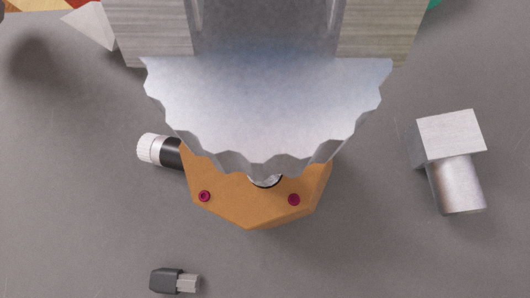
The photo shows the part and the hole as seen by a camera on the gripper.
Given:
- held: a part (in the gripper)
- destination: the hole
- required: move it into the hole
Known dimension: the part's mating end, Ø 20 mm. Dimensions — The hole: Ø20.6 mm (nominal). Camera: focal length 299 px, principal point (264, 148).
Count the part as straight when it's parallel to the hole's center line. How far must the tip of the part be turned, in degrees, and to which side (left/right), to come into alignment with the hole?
12 degrees, right
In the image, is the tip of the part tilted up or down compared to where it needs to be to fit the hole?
down
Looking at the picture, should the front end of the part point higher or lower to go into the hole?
higher
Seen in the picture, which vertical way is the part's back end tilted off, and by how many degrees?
Up, 2°
